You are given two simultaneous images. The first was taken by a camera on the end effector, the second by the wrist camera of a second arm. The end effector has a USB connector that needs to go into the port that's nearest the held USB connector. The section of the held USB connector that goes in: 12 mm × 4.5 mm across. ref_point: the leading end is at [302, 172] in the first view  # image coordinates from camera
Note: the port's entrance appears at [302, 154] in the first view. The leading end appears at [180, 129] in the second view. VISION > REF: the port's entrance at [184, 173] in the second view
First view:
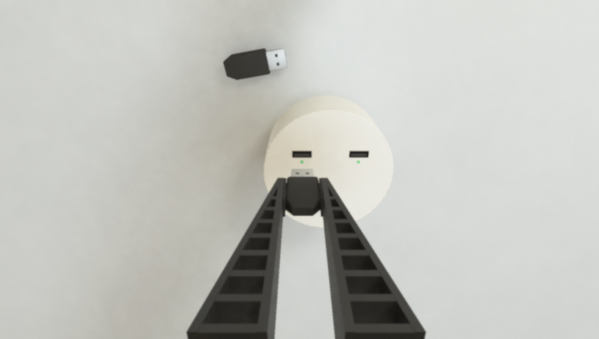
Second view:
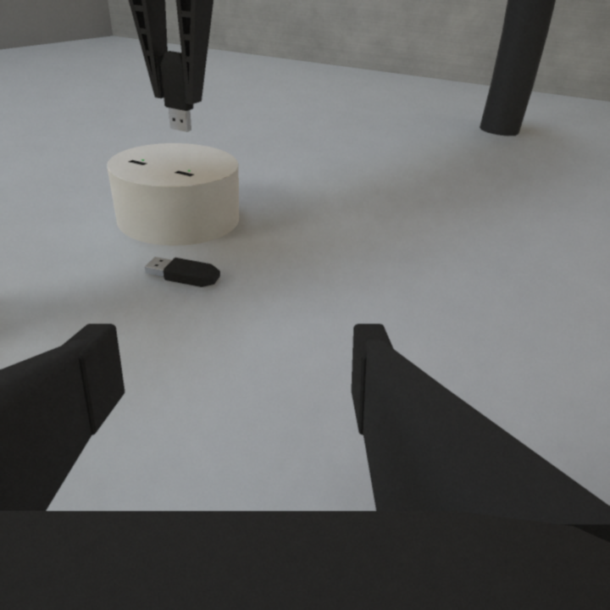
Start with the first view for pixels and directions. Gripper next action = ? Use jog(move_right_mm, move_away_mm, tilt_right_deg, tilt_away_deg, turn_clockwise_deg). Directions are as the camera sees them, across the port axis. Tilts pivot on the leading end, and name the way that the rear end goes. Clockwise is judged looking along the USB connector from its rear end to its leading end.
jog(0.0, 0.0, 0, 0, 0)
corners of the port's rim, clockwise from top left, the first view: [292, 150], [311, 150], [311, 157], [292, 157]
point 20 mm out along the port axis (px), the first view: [302, 167]
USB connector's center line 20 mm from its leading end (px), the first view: [302, 189]
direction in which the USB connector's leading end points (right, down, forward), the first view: [0.00, -0.42, 0.91]
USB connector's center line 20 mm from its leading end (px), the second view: [178, 92]
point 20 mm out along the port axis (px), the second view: [181, 140]
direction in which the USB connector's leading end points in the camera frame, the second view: [-0.07, 0.81, 0.58]
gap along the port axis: 26 mm
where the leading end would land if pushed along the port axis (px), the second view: [184, 173]
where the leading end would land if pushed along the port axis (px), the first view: [302, 154]
